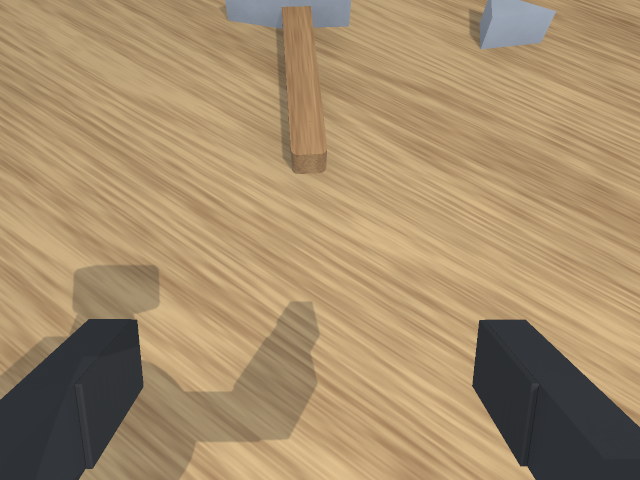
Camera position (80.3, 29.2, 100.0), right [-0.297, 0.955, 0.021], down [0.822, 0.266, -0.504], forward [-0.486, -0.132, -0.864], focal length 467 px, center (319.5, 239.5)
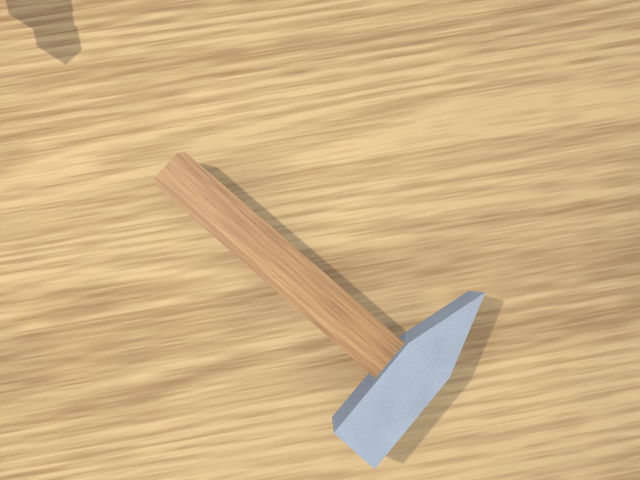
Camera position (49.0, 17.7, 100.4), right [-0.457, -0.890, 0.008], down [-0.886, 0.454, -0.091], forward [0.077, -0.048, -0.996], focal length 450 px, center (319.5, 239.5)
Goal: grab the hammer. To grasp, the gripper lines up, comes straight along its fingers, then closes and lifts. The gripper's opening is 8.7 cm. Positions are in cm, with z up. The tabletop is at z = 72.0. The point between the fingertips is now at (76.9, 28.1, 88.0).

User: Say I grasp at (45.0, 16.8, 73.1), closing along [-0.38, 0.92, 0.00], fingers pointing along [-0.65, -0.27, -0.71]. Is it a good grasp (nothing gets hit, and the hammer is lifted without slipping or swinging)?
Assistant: Yes
